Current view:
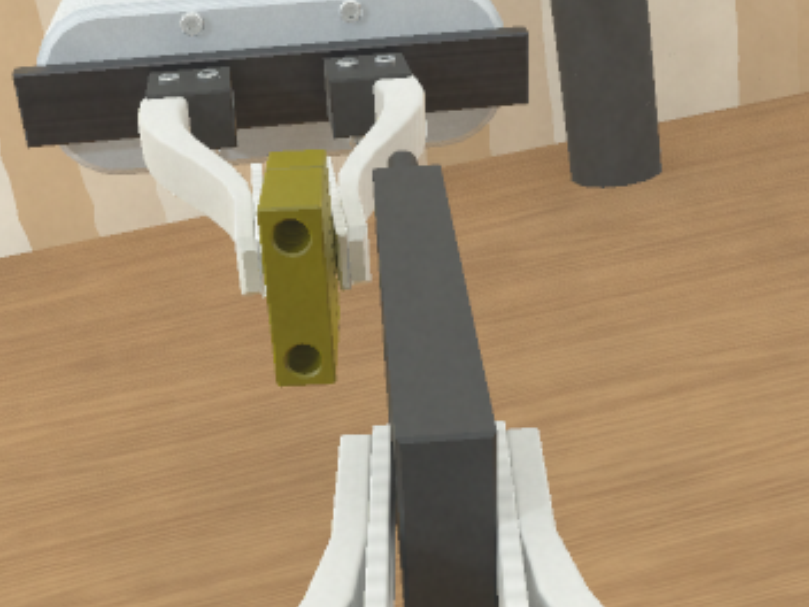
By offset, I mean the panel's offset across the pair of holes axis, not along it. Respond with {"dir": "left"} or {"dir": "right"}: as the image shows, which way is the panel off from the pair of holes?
{"dir": "right"}
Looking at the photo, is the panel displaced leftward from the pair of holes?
No
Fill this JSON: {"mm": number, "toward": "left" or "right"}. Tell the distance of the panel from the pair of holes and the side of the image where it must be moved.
{"mm": 14.9, "toward": "left"}
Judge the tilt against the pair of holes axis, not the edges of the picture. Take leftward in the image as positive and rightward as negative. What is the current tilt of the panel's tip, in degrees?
2°
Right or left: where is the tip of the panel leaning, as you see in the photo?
left
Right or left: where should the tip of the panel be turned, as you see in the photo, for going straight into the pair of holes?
right
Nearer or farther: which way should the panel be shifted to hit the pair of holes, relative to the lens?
Farther
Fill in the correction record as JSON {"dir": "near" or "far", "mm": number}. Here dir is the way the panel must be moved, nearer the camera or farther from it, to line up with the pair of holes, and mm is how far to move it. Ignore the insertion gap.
{"dir": "far", "mm": 12.9}
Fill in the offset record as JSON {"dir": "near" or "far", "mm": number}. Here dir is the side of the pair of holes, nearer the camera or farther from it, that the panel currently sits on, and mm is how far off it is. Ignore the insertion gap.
{"dir": "near", "mm": 12.9}
